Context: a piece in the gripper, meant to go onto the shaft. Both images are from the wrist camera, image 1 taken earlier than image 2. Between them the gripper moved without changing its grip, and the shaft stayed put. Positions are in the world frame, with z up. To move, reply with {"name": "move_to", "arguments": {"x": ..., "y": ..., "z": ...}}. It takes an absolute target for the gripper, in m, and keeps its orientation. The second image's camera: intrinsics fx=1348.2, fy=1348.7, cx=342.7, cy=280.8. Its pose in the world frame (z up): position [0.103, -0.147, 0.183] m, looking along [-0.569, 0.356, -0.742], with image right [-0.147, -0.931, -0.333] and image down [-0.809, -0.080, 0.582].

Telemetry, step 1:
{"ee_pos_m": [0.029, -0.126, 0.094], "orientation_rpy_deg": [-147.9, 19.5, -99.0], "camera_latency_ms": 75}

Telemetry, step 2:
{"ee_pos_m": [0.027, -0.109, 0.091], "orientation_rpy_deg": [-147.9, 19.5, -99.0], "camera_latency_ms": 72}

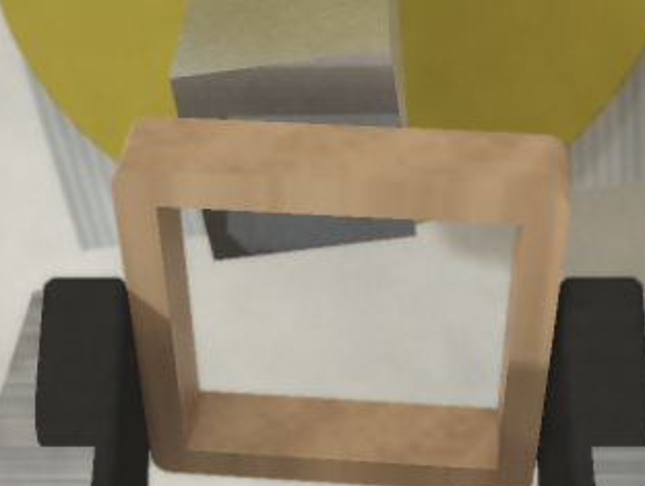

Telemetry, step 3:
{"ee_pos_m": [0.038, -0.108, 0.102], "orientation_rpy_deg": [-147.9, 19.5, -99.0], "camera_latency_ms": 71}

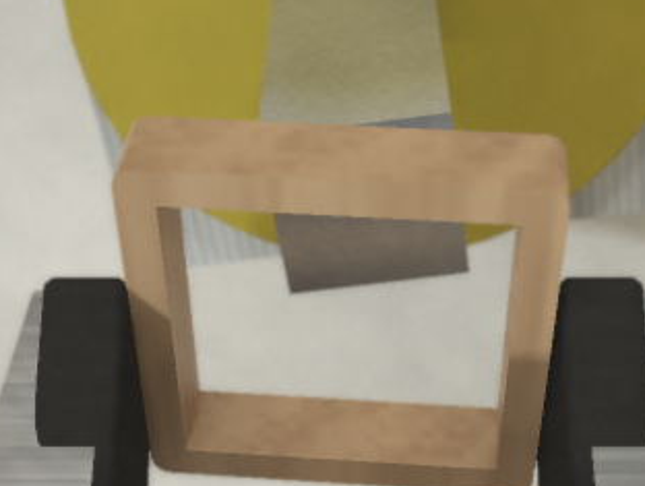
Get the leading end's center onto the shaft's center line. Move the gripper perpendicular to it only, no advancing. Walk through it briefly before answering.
Now at [0.038, -0.108, 0.102]
Move by [-0.001, -0.002, -0.001]
x: 0.038 - 0.001 = 0.037
y: -0.108 - 0.002 = -0.110
z: 0.102 - 0.001 = 0.101
Final answer: {"name": "move_to", "arguments": {"x": 0.037, "y": -0.110, "z": 0.101}}

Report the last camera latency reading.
71 ms

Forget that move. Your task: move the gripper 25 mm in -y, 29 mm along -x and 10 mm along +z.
{"name": "move_to", "arguments": {"x": 0.009, "y": -0.133, "z": 0.112}}

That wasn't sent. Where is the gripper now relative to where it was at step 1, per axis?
[0.009, 0.018, 0.008]
